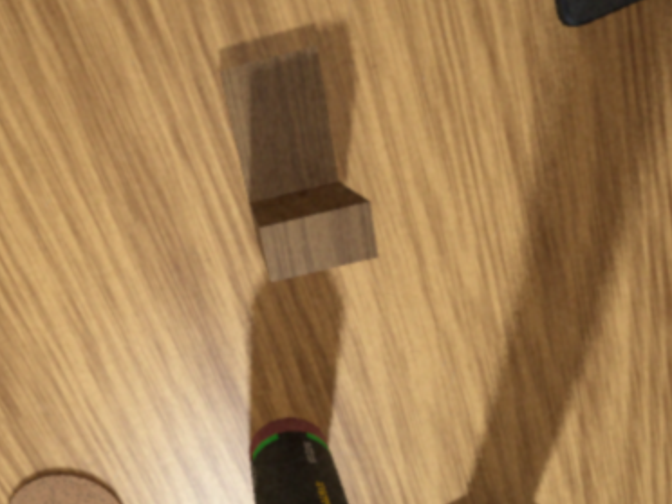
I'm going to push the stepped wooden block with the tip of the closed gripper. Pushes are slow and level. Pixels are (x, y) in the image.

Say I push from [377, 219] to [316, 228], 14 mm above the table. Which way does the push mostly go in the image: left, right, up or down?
left

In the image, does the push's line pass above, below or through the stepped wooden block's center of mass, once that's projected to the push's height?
Below it

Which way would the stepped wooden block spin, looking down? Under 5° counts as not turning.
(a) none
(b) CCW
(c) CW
c
